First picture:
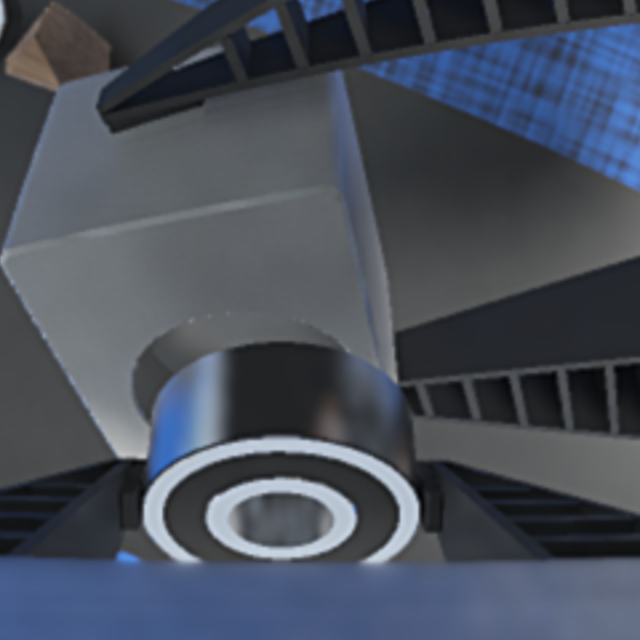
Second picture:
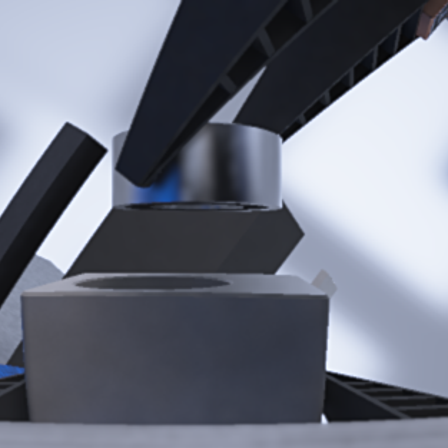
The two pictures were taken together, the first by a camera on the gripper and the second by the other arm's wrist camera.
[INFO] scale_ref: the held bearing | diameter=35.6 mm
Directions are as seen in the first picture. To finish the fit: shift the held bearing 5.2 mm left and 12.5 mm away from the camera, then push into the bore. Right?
Yes. It's already straight, so go ahead.

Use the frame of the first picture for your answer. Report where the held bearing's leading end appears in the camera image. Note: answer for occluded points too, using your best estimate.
(281, 430)

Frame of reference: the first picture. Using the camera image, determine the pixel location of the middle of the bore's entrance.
(247, 394)

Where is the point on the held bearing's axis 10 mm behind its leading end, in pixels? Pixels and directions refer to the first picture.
(281, 491)

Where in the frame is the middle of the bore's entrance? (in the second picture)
(152, 281)

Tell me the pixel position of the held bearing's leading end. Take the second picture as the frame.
(196, 207)

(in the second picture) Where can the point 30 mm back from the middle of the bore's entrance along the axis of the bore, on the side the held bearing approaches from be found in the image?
(152, 151)

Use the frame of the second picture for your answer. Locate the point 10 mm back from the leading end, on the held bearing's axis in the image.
(196, 160)

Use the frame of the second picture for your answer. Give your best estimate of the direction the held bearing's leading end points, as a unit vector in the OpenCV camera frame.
[0.00, 0.98, 0.21]

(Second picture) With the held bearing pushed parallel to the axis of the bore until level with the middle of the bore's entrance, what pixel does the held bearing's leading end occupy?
(196, 285)

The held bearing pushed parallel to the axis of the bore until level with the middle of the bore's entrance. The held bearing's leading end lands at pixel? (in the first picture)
(282, 341)
